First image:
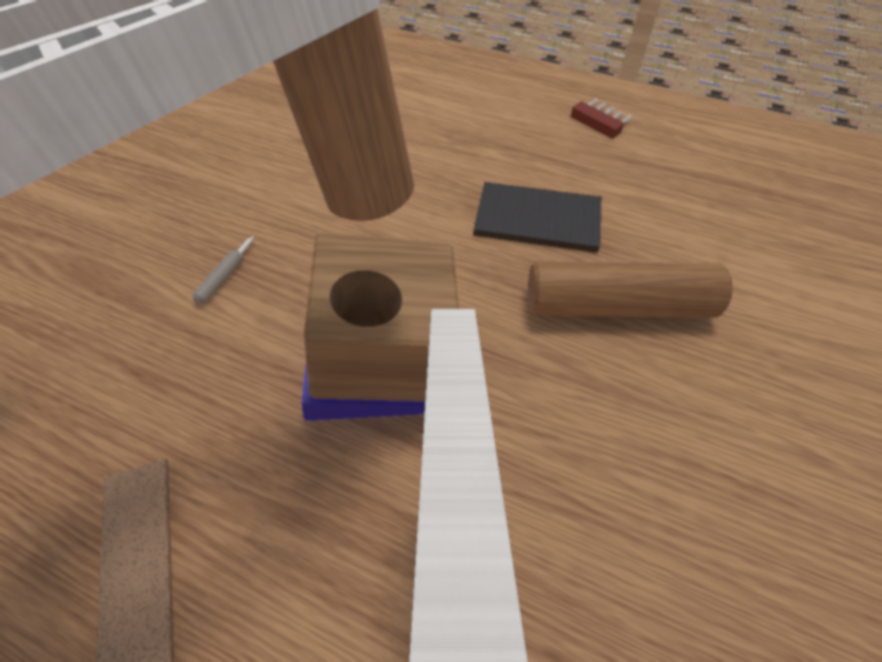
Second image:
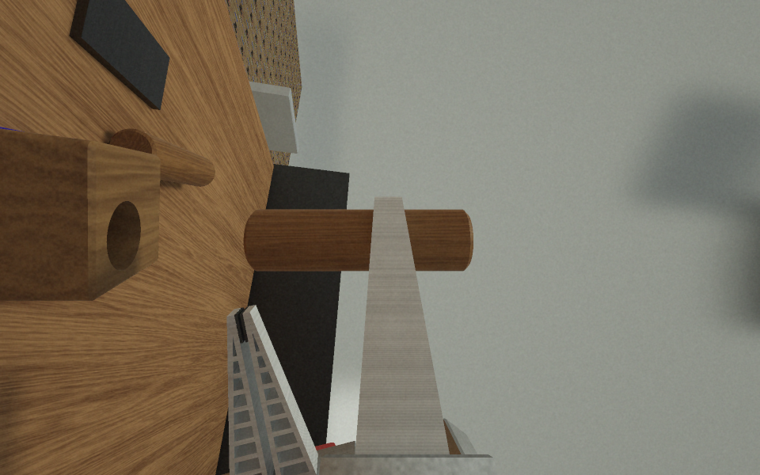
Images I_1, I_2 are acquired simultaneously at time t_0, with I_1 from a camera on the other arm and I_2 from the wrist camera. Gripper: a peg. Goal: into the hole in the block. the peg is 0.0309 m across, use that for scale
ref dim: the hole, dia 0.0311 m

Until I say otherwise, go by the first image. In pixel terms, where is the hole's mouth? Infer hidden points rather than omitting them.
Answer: (366, 297)

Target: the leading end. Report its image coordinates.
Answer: (371, 196)

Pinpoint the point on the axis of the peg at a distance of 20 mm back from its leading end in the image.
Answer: (356, 143)

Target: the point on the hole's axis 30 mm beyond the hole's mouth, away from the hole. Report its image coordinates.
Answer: (370, 248)

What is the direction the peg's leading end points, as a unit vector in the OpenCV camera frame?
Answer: [0.14, 0.65, 0.75]

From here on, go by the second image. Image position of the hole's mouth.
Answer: (125, 235)

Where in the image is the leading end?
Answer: (255, 240)

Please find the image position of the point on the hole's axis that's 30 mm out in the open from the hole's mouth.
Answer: (201, 239)

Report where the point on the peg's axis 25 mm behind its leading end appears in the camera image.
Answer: (305, 240)

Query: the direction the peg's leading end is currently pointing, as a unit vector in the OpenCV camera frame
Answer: [-1.00, 0.00, 0.00]

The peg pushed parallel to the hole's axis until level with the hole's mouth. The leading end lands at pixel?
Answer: (124, 232)

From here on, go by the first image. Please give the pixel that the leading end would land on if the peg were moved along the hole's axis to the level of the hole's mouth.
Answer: (363, 294)

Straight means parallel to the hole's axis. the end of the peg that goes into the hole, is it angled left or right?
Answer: right

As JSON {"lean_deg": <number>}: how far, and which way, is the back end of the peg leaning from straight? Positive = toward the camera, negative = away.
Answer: {"lean_deg": -6}

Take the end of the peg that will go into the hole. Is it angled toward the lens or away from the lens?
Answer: Toward the lens

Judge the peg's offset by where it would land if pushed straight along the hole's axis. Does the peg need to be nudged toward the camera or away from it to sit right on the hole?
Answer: Toward it

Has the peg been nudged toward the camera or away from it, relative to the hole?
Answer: Away from it

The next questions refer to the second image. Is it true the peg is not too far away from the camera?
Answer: Yes

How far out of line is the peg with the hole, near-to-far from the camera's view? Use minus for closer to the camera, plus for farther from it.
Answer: -1.4 mm
